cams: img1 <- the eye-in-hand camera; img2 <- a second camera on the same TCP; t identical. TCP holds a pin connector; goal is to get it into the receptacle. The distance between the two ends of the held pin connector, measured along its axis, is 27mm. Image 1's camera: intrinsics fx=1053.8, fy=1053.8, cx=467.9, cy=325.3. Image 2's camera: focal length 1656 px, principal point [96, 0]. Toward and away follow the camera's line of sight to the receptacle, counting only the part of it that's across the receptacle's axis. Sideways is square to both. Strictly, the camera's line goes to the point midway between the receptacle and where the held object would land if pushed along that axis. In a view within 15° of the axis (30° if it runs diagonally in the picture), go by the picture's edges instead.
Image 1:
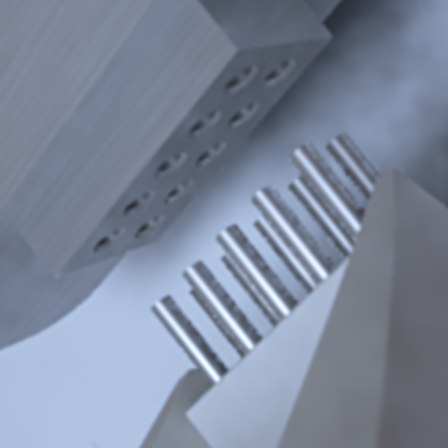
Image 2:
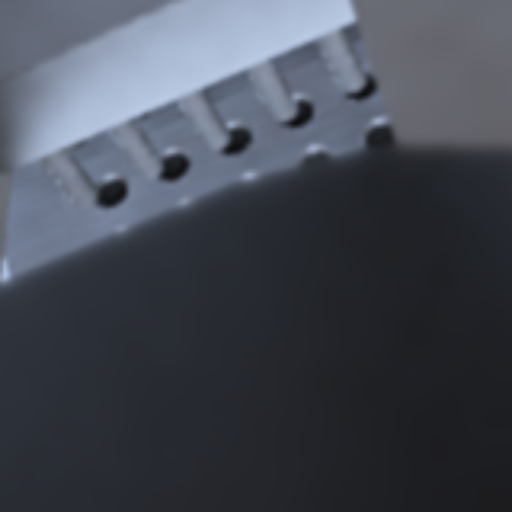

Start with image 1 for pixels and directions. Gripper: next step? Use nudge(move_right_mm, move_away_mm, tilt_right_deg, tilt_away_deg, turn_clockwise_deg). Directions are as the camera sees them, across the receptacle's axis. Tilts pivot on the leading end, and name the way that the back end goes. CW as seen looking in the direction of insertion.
nudge(-0.2, 0.0, 0, 0, 0)
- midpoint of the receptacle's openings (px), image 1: [191, 159]
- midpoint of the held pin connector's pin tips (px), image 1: [245, 224]
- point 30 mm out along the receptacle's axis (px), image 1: [336, 341]
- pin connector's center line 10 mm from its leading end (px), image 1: [293, 285]
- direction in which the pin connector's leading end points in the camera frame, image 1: [-0.62, -0.78, 0.02]
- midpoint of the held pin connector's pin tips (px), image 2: [208, 111]
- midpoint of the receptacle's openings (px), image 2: [242, 164]
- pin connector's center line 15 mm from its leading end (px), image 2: [159, 32]
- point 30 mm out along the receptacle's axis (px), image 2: [144, 9]
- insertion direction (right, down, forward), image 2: [0.40, 0.60, 0.69]
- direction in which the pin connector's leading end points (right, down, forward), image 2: [0.39, 0.60, 0.70]
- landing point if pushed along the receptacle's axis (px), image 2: [241, 163]
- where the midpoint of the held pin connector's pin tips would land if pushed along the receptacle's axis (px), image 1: [192, 159]

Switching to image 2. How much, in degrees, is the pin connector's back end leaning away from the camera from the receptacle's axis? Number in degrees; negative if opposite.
0
